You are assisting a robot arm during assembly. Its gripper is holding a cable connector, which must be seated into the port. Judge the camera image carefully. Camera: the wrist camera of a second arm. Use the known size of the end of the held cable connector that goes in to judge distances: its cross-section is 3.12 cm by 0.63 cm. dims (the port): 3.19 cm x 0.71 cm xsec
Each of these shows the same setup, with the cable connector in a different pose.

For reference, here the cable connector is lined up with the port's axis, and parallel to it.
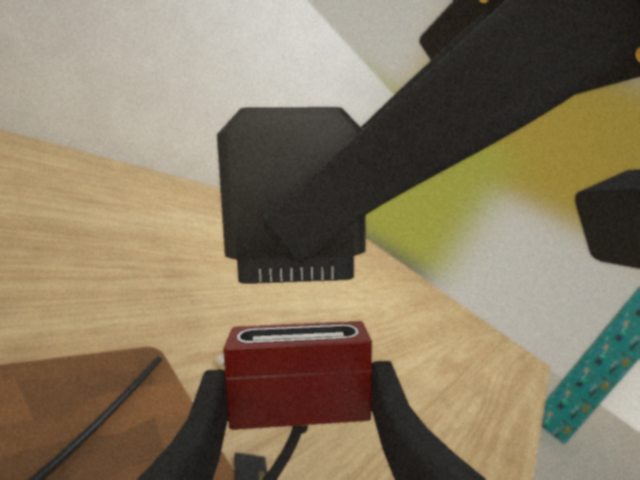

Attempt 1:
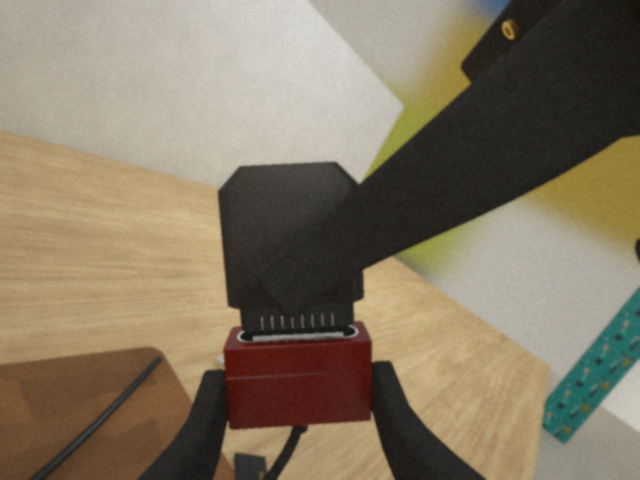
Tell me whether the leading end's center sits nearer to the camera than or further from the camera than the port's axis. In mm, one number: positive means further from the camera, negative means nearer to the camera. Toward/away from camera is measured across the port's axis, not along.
0.0
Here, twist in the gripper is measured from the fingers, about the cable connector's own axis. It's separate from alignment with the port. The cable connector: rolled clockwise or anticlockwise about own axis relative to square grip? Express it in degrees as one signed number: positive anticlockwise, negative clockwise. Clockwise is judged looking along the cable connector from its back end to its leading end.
11
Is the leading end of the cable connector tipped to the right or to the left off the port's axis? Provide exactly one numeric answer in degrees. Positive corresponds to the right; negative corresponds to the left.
2

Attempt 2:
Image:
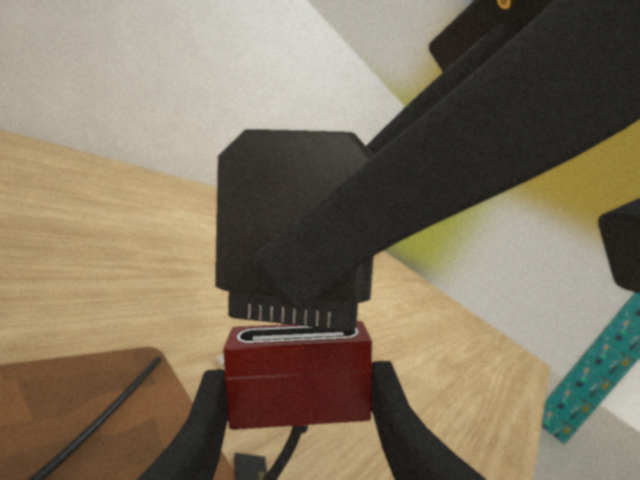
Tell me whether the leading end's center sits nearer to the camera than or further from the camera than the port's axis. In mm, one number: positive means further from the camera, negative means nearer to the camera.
-12.5
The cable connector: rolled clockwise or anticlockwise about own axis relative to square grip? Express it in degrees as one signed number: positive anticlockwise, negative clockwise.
-13
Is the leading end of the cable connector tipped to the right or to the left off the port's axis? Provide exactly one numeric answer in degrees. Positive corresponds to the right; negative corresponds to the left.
-4

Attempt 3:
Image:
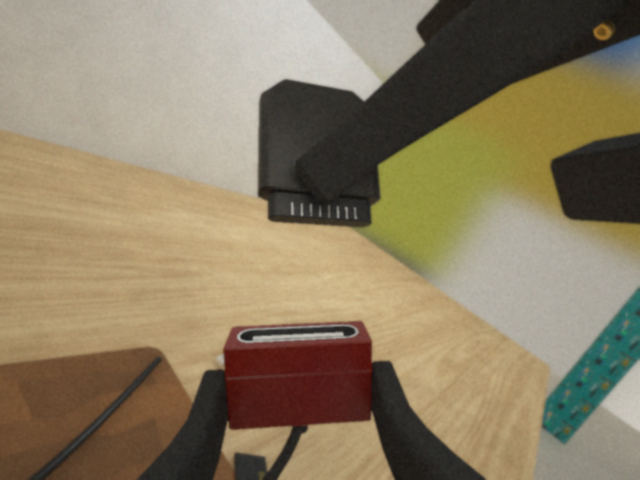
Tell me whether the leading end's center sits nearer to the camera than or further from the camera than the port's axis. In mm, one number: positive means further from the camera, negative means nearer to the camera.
9.8
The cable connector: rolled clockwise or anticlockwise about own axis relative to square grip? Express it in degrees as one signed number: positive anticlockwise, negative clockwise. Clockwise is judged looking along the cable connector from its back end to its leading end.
12

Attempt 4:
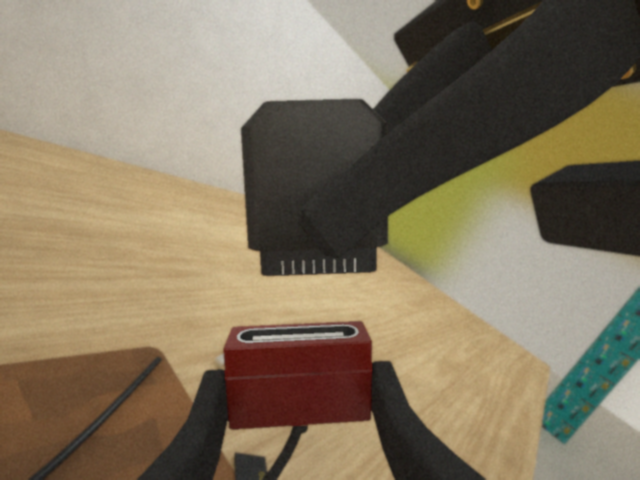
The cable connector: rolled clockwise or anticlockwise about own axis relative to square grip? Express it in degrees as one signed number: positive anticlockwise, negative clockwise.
-15
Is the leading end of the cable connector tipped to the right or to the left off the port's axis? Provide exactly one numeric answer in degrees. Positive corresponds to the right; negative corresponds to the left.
1

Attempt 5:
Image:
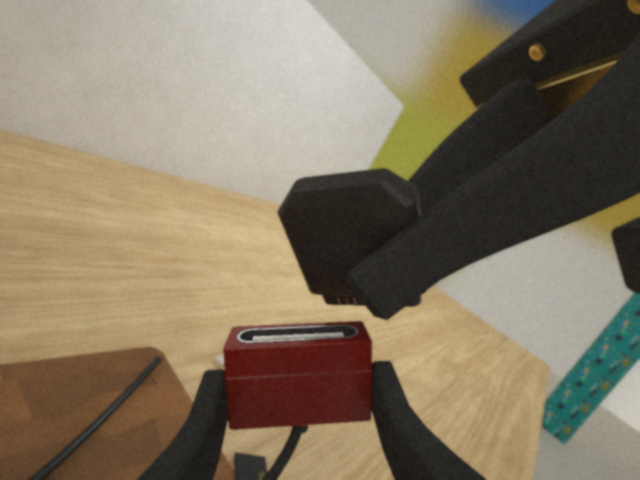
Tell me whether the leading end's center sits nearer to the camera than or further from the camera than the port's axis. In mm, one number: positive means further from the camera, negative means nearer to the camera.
16.2
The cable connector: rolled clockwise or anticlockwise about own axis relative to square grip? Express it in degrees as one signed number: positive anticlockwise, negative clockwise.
-27
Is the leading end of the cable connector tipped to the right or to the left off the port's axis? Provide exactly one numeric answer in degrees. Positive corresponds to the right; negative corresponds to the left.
13

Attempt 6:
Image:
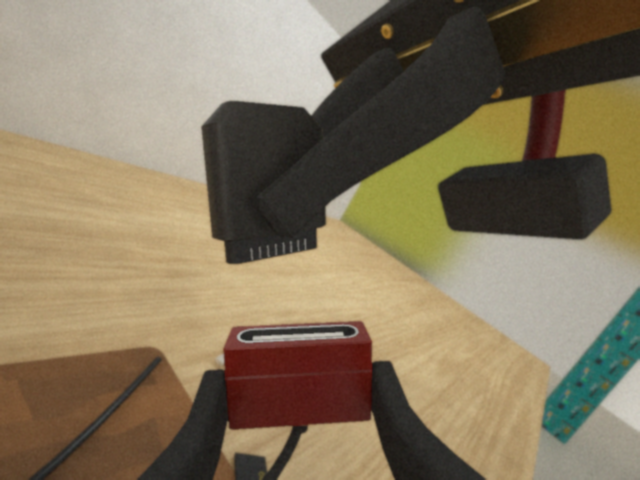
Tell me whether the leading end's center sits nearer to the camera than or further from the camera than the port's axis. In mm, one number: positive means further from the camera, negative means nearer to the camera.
15.3
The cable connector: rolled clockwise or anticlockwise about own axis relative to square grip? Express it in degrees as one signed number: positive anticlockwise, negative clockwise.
10
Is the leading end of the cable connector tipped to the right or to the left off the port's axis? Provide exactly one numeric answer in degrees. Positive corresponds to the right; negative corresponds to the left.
1

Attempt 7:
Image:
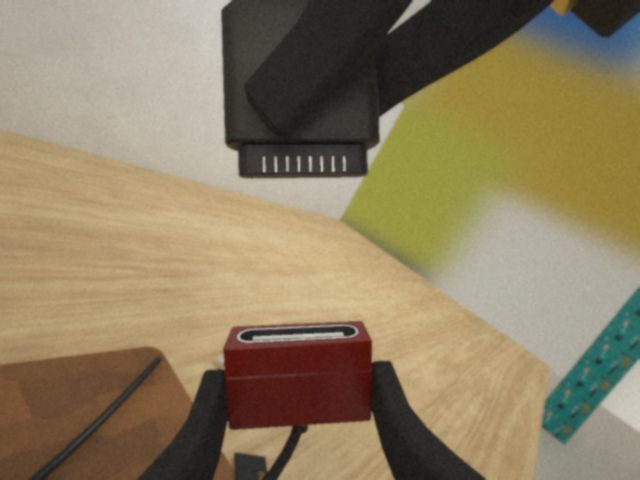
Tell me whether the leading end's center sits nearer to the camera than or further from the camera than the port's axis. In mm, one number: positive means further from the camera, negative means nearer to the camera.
-5.1
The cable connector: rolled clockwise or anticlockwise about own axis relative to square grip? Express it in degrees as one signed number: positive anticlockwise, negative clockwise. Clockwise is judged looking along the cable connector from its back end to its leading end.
29
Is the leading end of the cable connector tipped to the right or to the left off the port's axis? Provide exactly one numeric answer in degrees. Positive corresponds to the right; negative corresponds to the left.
0
